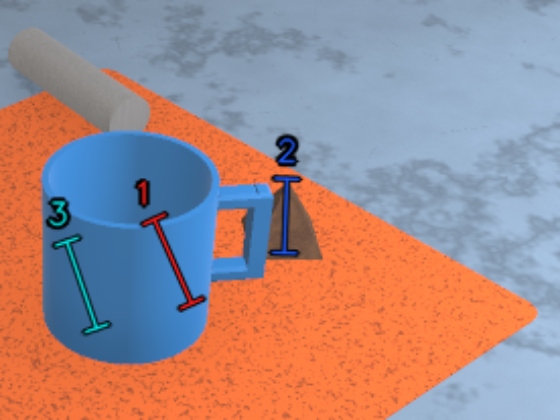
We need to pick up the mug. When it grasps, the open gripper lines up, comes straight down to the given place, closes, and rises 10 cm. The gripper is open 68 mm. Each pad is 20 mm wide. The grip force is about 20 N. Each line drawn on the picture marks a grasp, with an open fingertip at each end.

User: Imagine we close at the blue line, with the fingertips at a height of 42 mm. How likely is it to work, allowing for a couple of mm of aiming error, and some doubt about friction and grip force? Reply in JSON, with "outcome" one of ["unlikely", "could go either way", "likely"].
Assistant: {"outcome": "unlikely"}
